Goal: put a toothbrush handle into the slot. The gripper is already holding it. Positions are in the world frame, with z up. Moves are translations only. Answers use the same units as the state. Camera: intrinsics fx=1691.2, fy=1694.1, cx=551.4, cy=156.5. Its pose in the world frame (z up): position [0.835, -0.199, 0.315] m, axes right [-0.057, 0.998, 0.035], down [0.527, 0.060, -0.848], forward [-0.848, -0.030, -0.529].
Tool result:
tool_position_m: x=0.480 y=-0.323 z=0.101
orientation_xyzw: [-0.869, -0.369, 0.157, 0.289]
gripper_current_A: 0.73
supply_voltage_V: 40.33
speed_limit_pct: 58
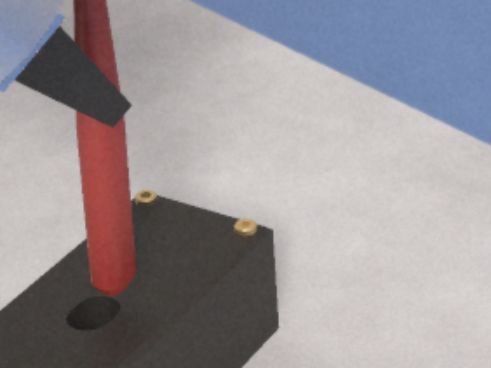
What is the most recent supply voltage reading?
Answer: 40.33 V
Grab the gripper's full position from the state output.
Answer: x=0.480 y=-0.323 z=0.101
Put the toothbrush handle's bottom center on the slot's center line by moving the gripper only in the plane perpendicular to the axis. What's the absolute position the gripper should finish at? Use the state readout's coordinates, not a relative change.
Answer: x=0.485 y=-0.328 z=0.101
